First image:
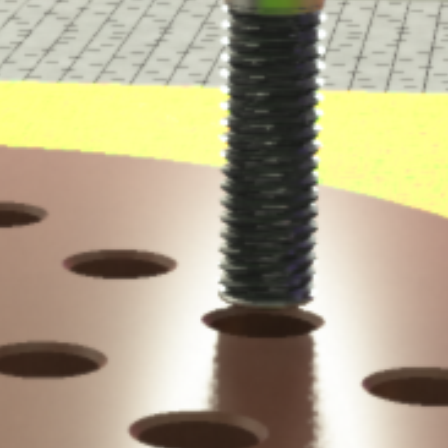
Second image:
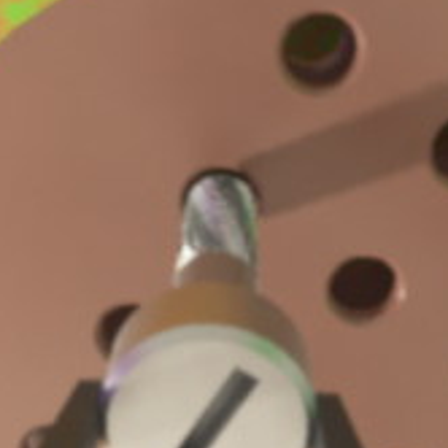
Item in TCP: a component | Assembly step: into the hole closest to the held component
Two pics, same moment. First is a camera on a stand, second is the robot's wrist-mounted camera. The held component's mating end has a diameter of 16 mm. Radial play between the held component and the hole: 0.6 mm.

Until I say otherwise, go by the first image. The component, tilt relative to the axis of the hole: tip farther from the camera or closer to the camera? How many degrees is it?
0°
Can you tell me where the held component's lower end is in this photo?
(266, 298)
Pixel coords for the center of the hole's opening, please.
(262, 320)
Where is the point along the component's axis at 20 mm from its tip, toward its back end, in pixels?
(269, 175)
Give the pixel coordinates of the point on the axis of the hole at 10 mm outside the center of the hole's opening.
(264, 259)
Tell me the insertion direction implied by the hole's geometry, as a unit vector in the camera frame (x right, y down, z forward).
[0.01, 0.96, 0.28]
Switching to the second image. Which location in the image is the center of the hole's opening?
(221, 203)
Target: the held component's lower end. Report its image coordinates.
(221, 207)
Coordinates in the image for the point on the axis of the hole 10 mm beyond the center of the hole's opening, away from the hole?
(220, 217)
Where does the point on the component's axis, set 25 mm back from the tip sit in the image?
(218, 245)
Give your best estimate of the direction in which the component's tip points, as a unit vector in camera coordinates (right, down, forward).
[-0.01, -0.40, 0.92]
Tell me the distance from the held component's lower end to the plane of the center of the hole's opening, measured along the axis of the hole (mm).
4
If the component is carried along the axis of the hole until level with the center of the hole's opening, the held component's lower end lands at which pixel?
(221, 201)
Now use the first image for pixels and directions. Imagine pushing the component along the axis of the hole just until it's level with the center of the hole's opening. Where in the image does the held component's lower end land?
(265, 321)
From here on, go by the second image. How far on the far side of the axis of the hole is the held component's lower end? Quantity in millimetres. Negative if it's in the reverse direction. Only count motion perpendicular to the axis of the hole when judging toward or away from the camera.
0
